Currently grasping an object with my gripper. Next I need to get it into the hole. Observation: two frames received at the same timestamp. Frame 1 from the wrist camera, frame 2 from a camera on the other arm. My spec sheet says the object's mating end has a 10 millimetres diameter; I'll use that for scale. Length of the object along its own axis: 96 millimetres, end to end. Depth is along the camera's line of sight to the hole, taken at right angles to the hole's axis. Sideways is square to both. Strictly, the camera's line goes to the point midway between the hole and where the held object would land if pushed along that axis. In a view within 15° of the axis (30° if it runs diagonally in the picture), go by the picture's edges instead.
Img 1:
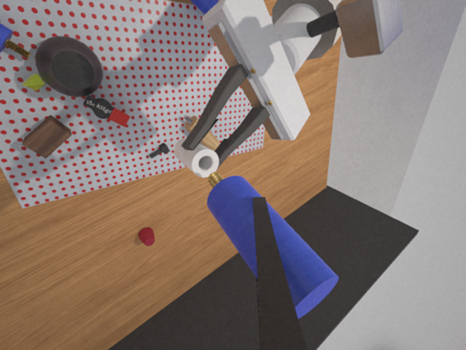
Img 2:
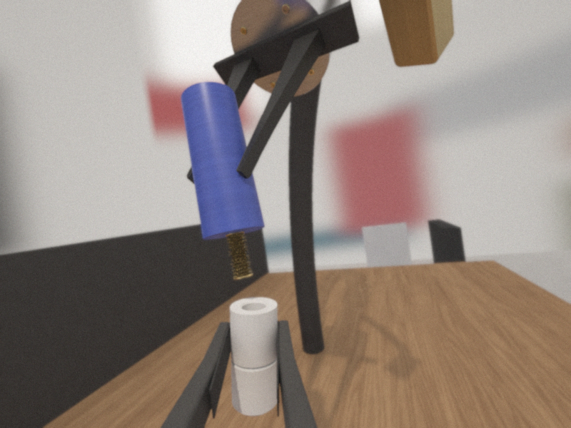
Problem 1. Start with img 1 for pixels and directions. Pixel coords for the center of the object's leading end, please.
(213, 177)
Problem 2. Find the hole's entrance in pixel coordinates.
(205, 163)
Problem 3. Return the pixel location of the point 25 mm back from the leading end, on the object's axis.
(230, 198)
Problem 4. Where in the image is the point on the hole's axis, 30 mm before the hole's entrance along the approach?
(224, 176)
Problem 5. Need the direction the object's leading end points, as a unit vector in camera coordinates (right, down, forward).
[-0.49, -0.53, 0.69]
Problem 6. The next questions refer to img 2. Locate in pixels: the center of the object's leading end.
(243, 277)
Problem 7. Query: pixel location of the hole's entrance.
(253, 305)
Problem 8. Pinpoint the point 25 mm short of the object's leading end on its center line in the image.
(233, 227)
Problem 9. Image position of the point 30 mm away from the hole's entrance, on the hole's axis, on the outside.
(252, 242)
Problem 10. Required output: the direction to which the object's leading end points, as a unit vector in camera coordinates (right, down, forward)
[0.21, 0.97, -0.12]
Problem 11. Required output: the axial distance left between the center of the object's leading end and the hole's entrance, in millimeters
12.6
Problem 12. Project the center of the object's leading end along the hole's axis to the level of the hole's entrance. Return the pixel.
(243, 302)
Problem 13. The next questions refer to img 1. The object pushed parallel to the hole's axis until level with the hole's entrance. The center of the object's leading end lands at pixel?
(206, 171)
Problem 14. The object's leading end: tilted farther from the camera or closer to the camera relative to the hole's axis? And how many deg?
10° closer
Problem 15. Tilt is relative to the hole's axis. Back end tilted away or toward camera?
away
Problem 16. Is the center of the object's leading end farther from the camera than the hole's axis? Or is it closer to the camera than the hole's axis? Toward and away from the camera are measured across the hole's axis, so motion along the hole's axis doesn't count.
Farther
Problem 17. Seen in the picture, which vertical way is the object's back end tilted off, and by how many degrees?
Down, 10°
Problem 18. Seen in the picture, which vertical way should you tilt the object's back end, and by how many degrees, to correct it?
Up, 10°
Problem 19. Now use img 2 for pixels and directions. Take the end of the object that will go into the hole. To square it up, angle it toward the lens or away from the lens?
Away from the lens
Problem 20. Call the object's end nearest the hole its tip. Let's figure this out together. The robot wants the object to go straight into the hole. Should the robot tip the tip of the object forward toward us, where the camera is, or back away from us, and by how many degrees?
Back away from us, 9 degrees.
